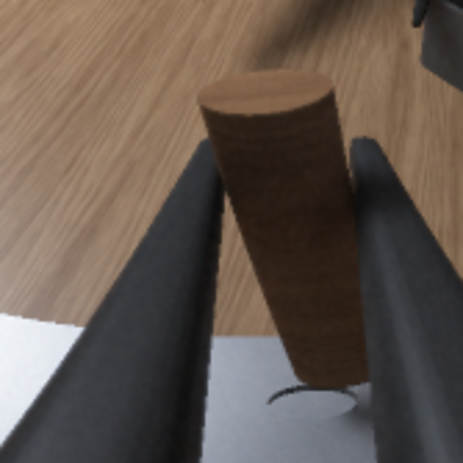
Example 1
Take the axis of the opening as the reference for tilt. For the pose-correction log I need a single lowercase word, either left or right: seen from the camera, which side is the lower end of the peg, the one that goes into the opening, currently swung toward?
right

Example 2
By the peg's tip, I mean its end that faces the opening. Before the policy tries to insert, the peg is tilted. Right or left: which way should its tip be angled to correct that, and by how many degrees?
Left, 9 degrees

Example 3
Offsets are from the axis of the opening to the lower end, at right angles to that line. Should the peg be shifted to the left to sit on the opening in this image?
Yes

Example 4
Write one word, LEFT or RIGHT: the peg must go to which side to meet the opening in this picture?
LEFT

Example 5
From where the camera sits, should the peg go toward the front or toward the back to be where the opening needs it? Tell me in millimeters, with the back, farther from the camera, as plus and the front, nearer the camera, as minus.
-3 mm

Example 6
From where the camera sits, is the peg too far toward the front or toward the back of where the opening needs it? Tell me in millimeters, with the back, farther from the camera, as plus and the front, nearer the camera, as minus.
+3 mm

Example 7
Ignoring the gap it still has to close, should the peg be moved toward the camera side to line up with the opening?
Yes
